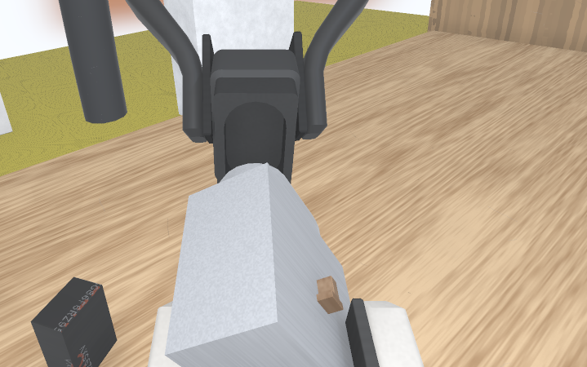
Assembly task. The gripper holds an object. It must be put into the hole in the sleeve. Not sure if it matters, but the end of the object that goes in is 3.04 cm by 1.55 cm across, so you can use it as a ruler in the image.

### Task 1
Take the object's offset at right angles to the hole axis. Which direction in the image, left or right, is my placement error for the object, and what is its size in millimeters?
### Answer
Right, 3 mm
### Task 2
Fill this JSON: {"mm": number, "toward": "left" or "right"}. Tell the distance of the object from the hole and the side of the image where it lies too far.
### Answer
{"mm": 3, "toward": "right"}
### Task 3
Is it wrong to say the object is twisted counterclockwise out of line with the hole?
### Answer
No
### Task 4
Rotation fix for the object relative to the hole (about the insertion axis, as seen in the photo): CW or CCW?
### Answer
CW
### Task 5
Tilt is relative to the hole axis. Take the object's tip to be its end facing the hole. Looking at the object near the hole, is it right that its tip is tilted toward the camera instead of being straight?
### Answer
Yes
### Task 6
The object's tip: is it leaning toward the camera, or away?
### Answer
toward
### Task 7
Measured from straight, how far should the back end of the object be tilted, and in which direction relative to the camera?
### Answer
2°, toward the camera
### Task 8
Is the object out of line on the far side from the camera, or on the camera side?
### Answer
On the far side from the camera, 1 mm.
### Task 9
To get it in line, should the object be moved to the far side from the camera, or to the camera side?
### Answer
To the camera side, 1 mm.
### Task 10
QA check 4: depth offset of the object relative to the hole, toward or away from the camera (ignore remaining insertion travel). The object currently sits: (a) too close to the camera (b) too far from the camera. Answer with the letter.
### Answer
b
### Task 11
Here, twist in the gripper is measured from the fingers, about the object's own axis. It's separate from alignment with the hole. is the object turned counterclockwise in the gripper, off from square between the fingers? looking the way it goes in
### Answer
yes
